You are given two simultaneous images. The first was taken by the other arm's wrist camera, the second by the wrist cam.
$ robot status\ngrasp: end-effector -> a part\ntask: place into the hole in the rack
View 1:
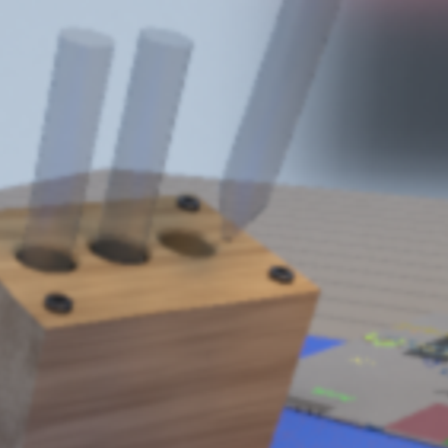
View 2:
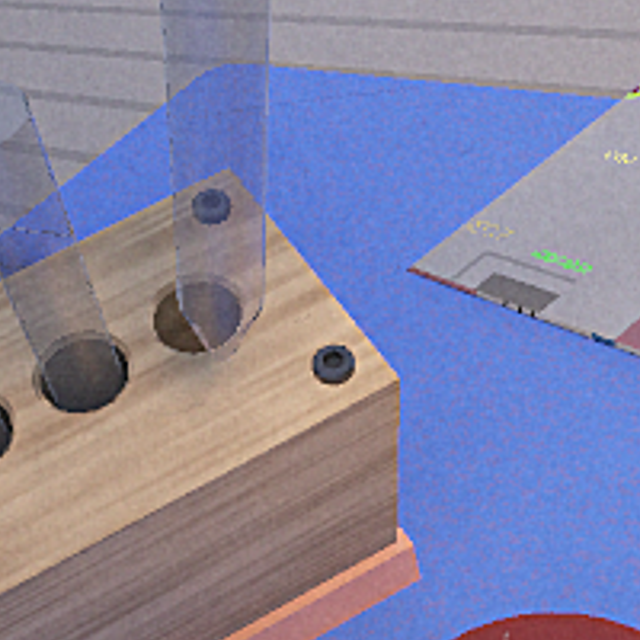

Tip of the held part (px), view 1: (227, 239)
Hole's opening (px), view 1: (187, 242)
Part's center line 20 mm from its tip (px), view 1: (265, 130)
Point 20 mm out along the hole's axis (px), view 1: (213, 142)
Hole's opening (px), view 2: (196, 313)
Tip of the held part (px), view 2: (222, 354)
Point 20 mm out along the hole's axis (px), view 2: (168, 194)
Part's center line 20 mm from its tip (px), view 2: (219, 208)
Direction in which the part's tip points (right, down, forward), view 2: [0.01, 0.60, 0.80]
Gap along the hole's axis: 7.1 mm
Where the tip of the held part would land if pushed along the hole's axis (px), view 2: (230, 391)
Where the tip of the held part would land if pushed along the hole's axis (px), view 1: (217, 274)

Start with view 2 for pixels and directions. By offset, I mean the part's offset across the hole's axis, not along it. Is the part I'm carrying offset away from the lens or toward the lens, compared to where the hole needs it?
It's offset toward the lens.

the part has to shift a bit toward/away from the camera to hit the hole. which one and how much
away, 12.6 mm

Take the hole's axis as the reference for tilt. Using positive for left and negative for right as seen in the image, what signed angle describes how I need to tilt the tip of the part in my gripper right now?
-7.8°

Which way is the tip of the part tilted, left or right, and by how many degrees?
Left, 7.8 degrees

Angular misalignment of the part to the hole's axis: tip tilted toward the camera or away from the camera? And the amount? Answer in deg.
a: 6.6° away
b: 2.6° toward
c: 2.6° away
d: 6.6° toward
d

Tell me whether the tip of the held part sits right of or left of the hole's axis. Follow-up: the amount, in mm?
1.9 mm right
